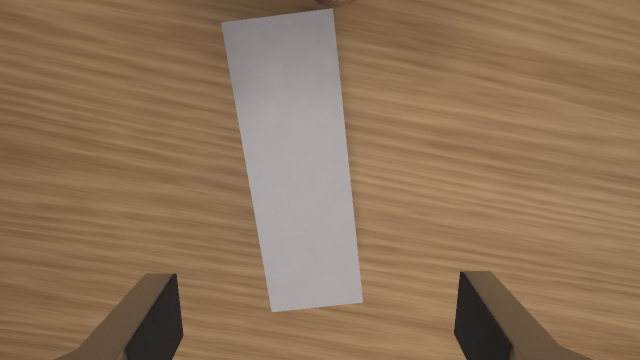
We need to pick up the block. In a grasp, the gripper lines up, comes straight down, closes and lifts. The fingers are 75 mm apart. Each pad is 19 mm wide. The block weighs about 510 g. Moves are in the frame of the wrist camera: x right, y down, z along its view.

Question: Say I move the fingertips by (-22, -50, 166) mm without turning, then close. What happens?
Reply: A finger hits the block on the way in.

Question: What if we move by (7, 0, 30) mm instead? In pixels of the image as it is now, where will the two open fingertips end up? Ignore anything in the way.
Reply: (230, 278) and (448, 277)

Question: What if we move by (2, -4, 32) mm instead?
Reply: (216, 267) and (431, 265)

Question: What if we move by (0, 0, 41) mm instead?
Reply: (217, 271) and (420, 270)

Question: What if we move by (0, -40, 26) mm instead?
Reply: (206, 162) and (431, 160)

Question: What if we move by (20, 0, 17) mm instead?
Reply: (263, 289) and (504, 287)

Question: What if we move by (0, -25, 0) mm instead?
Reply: (180, 211) and (456, 210)
